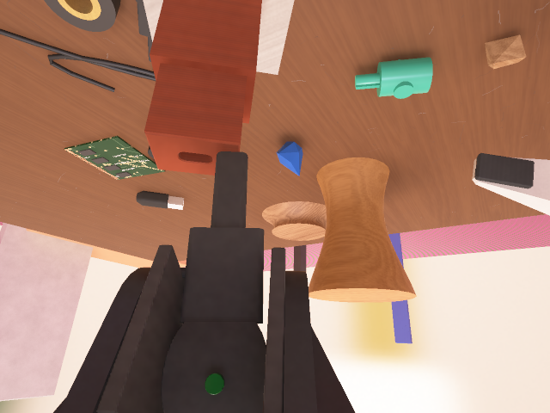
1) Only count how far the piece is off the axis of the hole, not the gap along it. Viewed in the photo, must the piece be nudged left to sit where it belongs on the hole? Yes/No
Yes

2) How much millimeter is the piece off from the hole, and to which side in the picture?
8 mm to the right

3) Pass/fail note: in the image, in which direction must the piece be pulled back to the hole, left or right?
Left

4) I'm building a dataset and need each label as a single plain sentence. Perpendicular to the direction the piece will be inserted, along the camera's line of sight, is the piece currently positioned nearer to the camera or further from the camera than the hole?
It is positioned nearer to the camera.

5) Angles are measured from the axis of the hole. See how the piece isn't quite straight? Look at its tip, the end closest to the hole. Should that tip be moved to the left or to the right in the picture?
Right

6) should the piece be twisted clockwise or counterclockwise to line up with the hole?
clockwise

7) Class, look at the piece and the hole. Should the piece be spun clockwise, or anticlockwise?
clockwise

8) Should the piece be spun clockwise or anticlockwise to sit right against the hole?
clockwise
